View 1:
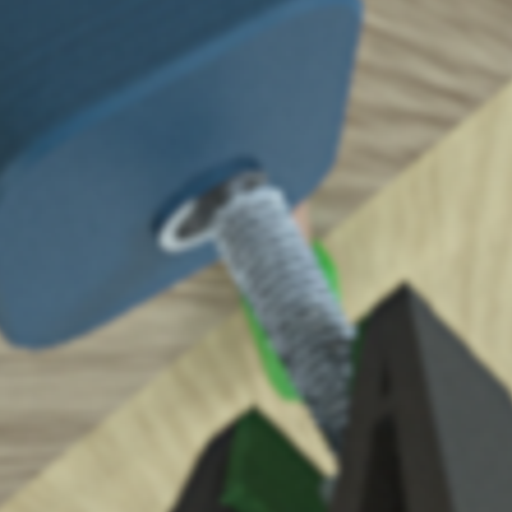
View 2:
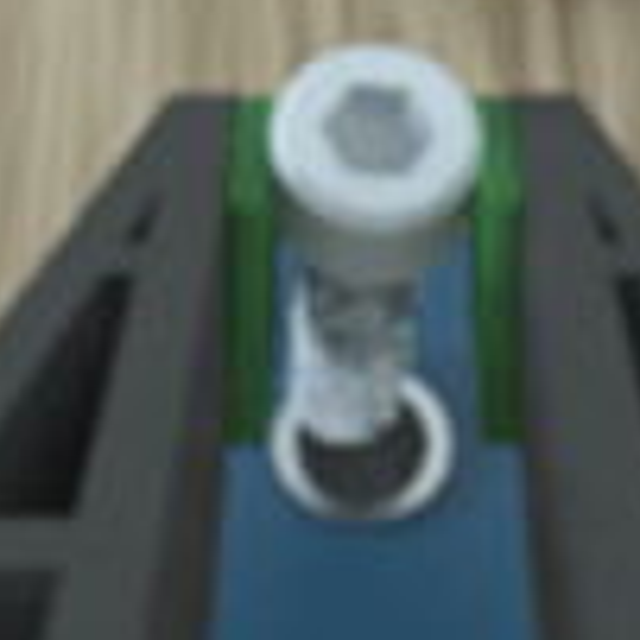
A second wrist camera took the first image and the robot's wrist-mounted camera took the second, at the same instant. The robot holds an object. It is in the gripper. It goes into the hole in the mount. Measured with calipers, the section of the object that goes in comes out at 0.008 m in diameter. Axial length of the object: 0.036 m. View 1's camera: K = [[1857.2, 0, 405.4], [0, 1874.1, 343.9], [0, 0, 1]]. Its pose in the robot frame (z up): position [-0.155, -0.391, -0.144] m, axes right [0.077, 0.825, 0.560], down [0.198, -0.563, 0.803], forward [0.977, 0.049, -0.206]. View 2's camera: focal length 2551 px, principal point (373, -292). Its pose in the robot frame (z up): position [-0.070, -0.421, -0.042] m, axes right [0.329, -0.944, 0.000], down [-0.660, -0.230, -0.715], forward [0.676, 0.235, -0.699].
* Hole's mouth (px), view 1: (214, 210)
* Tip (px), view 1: (243, 210)
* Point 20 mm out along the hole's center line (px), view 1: (329, 380)
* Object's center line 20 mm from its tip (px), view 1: (337, 384)
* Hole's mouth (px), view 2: (361, 442)
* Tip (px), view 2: (345, 389)
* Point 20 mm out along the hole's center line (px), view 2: (360, 280)
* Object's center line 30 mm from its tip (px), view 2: (371, 181)
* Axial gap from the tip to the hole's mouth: 0.6 mm
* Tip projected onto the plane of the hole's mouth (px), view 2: (345, 394)
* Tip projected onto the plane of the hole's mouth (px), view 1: (240, 205)
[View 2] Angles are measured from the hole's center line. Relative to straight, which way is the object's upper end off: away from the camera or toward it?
Its upper end is off toward the camera.
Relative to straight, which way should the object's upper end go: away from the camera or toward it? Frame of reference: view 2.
Its upper end should go away from the camera.
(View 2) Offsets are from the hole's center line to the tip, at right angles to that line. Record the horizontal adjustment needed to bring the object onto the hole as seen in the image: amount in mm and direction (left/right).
1.1 mm right
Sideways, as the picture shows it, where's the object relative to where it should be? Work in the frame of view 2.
Too far left
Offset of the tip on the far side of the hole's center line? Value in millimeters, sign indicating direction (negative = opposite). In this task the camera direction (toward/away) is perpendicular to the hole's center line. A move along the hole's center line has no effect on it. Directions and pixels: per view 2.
3.7
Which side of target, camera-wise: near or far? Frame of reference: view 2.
Far.
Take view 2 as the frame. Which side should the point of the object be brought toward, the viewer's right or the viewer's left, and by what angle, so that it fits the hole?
The viewer's right, 3.4°
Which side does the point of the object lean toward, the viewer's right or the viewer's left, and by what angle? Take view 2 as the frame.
The viewer's left, 3.4°
